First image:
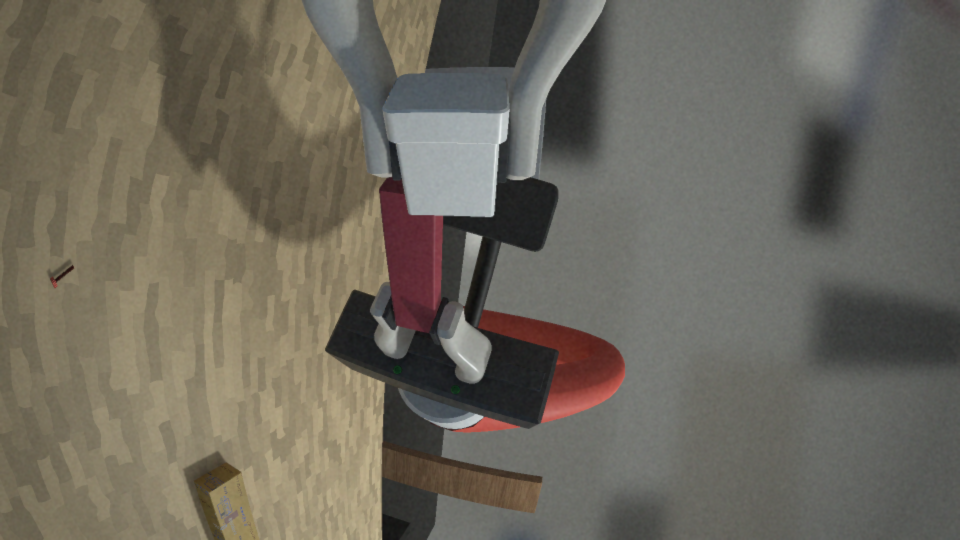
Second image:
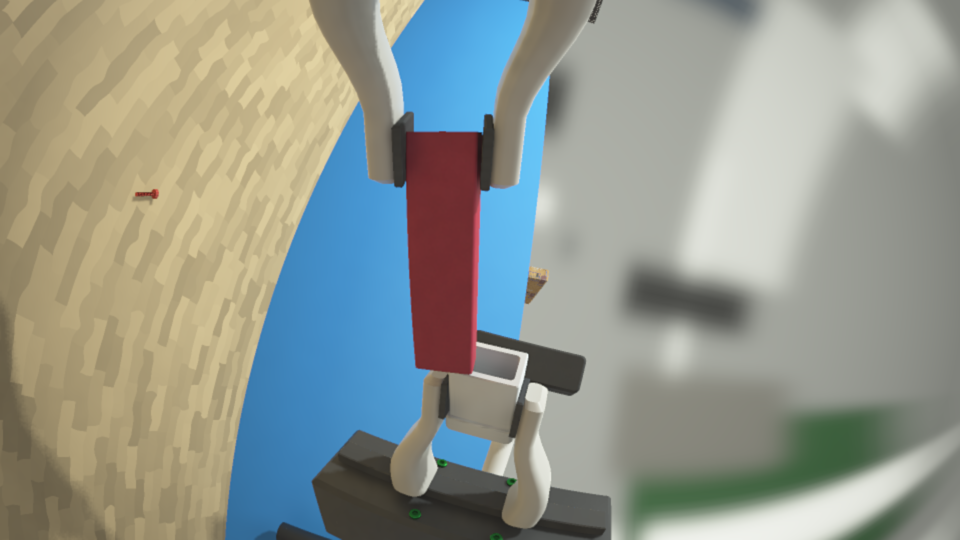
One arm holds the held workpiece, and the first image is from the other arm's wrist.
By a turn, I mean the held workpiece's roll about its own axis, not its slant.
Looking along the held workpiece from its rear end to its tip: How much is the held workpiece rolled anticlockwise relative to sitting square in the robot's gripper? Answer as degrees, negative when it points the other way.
-7
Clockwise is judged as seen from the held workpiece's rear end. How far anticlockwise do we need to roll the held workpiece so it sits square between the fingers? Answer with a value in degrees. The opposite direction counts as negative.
7
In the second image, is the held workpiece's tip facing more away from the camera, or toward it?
away
